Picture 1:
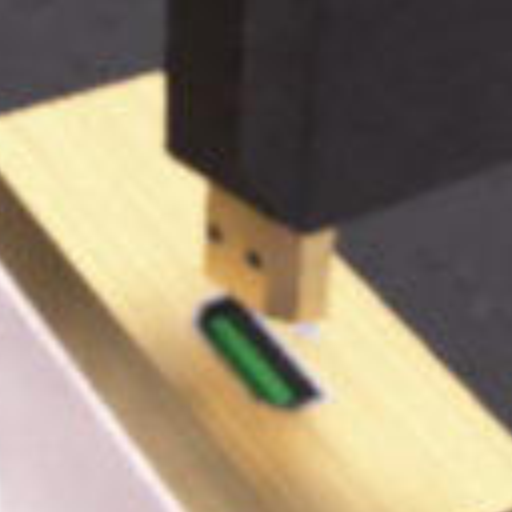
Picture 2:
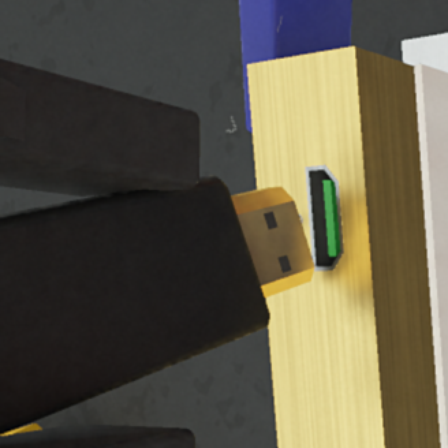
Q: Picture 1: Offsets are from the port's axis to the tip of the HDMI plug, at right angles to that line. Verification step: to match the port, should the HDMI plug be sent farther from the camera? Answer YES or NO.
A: NO

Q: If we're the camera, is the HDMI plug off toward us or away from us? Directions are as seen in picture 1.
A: away from us

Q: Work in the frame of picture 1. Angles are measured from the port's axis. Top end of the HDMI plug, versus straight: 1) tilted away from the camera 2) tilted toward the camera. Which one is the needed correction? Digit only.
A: 2

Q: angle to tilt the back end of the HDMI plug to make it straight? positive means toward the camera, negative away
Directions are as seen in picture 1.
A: +17°

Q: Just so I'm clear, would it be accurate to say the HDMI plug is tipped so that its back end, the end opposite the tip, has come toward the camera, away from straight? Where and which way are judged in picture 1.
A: No
